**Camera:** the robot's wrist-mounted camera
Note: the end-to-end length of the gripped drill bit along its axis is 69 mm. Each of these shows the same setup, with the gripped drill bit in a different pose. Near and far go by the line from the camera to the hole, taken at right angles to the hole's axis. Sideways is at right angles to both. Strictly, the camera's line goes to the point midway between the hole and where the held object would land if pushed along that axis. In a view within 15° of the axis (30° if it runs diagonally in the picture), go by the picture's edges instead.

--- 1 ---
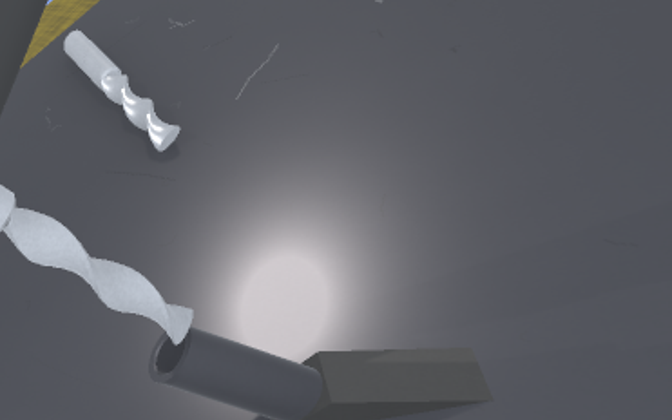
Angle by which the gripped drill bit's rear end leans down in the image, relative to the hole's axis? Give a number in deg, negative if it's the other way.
-10
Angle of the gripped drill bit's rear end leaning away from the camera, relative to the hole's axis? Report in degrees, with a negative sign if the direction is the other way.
-4
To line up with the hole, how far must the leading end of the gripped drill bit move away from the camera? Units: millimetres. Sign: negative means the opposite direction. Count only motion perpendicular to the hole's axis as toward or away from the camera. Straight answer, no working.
2.3
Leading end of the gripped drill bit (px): (183, 327)
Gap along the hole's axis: 1.1 mm

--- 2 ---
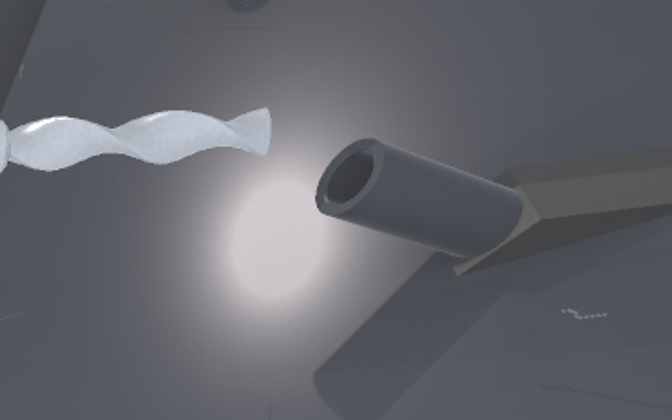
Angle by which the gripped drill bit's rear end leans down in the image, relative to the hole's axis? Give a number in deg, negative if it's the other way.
17
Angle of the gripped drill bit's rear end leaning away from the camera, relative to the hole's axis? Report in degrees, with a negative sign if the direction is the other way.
1
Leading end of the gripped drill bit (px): (264, 132)
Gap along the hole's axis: 16.5 mm

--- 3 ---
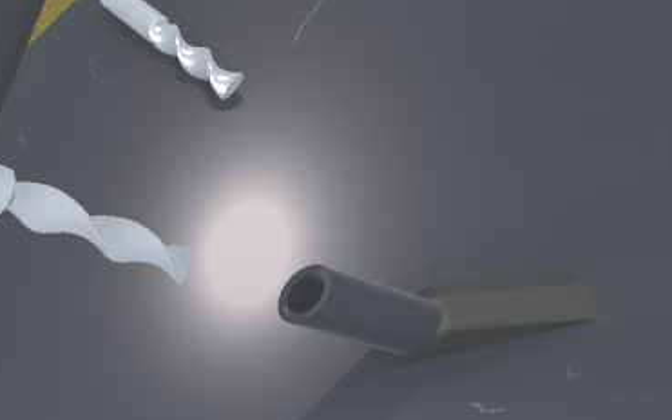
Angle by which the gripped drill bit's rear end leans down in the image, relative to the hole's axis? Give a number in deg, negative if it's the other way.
-4
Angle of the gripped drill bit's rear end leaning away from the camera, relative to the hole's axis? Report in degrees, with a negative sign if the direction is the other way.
-6
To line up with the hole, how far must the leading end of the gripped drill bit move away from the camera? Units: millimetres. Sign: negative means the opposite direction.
-0.8
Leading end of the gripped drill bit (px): (183, 265)
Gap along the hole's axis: 26.3 mm

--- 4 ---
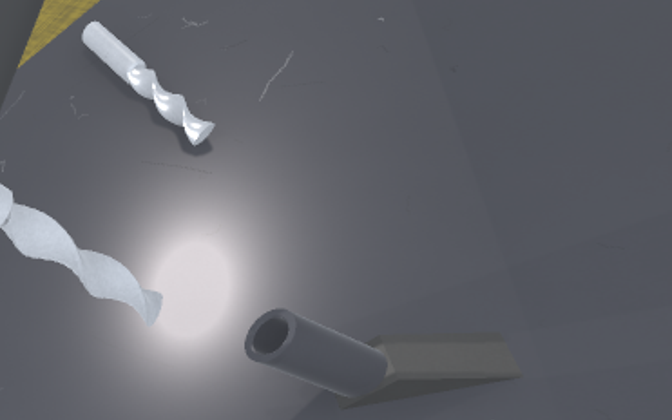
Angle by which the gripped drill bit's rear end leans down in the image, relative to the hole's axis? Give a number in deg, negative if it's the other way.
-7
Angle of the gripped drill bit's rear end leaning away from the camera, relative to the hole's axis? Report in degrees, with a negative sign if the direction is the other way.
-5
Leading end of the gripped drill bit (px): (154, 309)
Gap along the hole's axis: 28.0 mm

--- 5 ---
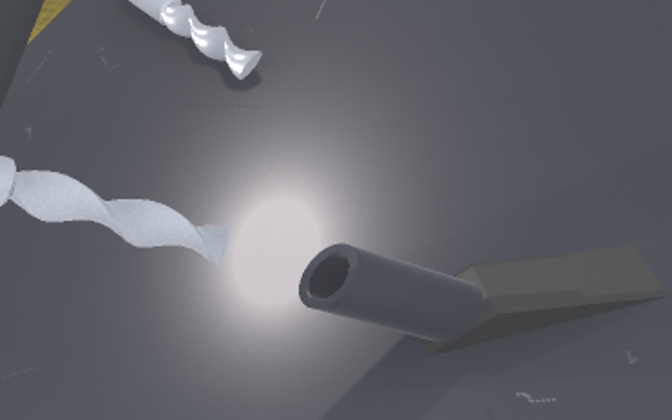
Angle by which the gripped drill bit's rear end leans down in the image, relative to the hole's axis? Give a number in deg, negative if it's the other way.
0
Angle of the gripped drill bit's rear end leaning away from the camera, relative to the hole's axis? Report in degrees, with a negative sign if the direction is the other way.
0
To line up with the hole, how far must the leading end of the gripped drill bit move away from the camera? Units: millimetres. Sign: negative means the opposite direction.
0.0
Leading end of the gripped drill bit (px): (220, 246)
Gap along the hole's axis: 22.0 mm
